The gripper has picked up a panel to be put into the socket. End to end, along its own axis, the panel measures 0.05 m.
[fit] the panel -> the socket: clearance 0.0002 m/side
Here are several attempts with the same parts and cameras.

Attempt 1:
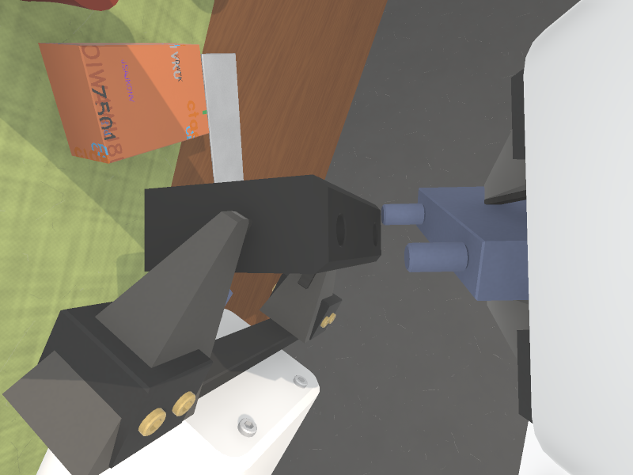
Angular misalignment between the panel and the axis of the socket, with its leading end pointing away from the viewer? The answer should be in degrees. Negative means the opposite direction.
-20
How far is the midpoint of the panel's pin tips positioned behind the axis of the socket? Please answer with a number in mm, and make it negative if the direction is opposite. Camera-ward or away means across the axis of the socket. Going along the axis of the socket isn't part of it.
4.2
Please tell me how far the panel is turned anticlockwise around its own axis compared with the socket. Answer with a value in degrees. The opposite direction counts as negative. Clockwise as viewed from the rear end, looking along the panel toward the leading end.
21
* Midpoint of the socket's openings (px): [361, 232]

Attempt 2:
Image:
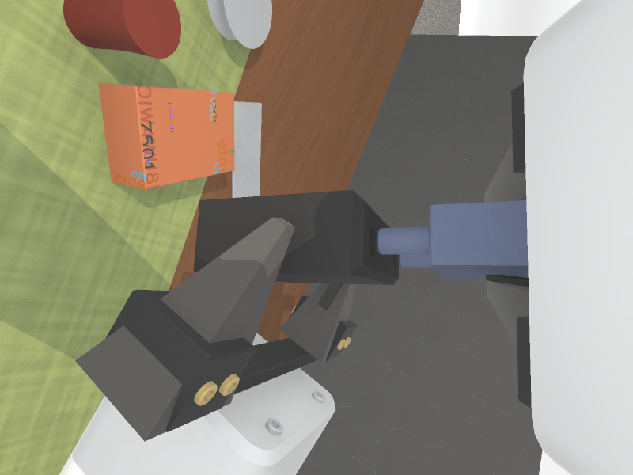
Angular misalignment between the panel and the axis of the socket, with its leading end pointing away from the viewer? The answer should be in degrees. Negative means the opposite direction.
0
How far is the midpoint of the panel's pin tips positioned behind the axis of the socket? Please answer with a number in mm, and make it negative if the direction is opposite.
-0.1
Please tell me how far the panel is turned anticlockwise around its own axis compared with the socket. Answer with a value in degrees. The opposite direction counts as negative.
0
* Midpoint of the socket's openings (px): [385, 251]

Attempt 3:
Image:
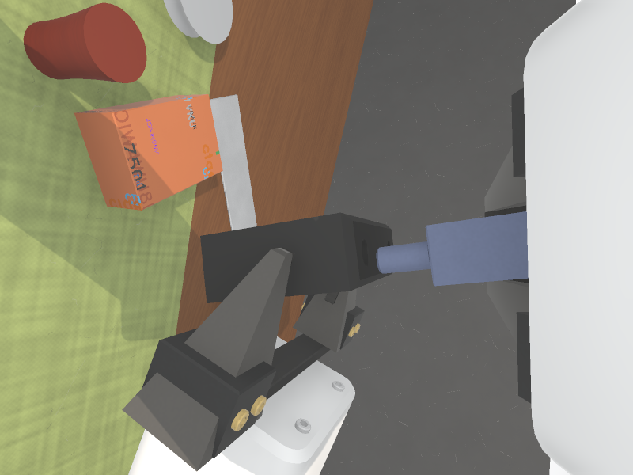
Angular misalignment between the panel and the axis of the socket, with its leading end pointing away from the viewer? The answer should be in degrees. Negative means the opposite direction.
0
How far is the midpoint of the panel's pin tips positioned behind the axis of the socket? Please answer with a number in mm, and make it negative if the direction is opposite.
-6.9
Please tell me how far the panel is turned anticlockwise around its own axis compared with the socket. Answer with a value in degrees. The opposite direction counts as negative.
0
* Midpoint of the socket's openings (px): [379, 251]

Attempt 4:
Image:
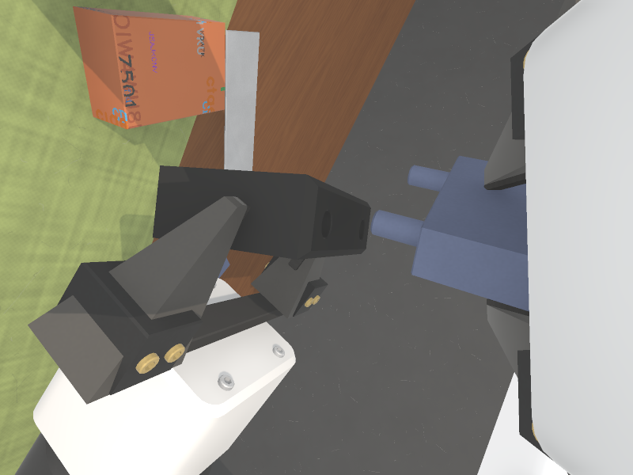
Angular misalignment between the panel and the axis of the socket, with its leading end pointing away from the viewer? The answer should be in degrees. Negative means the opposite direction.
1
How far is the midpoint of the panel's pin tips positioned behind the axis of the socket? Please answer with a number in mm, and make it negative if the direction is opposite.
4.7
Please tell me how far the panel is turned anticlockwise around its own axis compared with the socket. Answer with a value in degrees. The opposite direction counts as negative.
31
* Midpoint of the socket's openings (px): [347, 227]

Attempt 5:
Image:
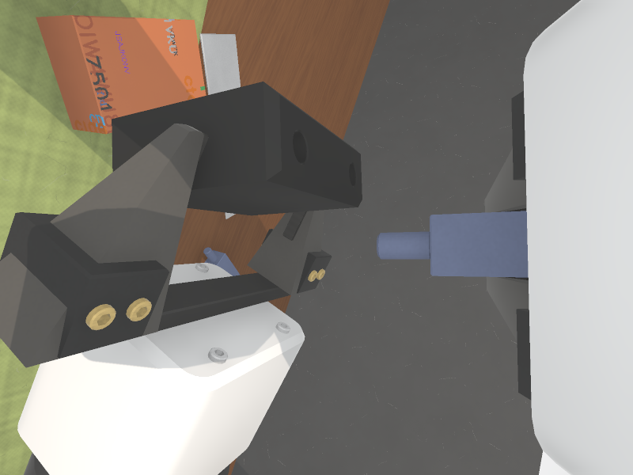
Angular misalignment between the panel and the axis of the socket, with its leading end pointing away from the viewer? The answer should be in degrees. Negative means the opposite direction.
-3
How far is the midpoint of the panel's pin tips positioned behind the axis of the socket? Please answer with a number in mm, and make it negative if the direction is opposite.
16.0
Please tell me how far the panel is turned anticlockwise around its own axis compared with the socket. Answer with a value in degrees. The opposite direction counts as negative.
0
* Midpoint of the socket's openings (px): [331, 163]

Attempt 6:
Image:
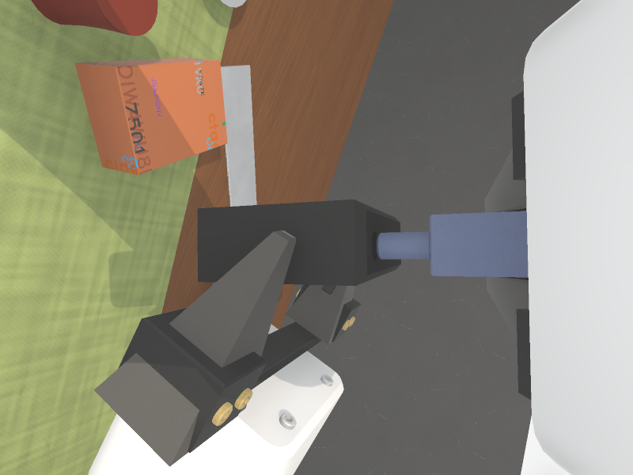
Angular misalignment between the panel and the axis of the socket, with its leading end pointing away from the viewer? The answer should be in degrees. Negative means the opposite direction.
0
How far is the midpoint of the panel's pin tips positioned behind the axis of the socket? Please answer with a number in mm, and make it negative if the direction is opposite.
0.0
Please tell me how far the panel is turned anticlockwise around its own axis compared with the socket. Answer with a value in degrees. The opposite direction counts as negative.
0
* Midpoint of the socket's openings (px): [387, 245]

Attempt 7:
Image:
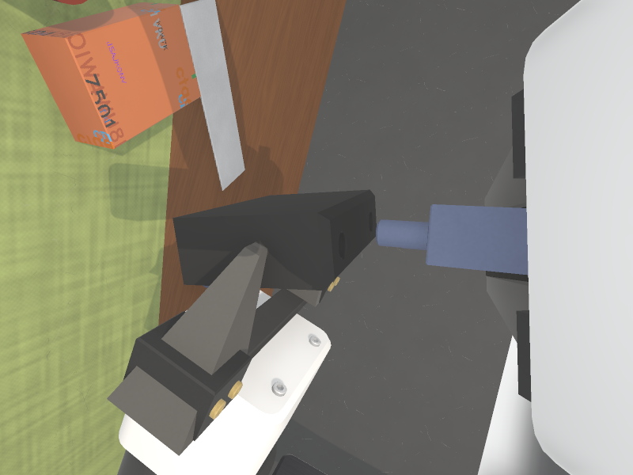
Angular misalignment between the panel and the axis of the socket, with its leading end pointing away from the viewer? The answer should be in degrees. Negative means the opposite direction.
1
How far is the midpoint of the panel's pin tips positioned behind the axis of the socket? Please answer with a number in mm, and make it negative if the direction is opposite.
-2.5
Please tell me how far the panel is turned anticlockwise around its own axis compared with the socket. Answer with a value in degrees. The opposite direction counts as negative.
-15
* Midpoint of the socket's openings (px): [359, 231]

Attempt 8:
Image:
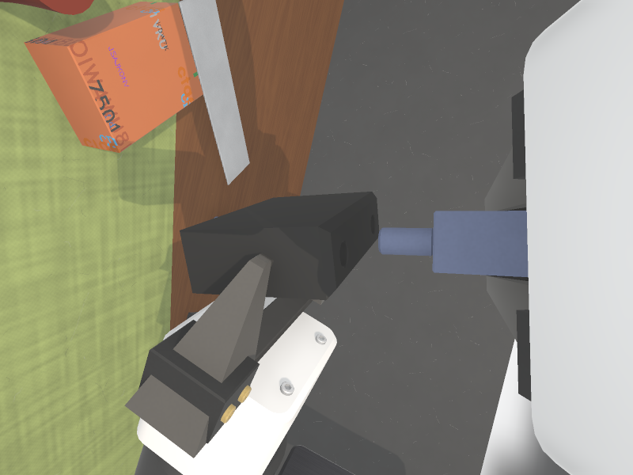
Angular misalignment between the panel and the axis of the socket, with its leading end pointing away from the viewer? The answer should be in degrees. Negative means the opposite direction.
-3
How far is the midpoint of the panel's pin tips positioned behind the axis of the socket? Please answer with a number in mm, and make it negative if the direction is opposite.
-6.4
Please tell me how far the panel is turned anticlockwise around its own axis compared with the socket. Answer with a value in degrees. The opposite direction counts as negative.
-16
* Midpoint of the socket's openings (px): [360, 237]
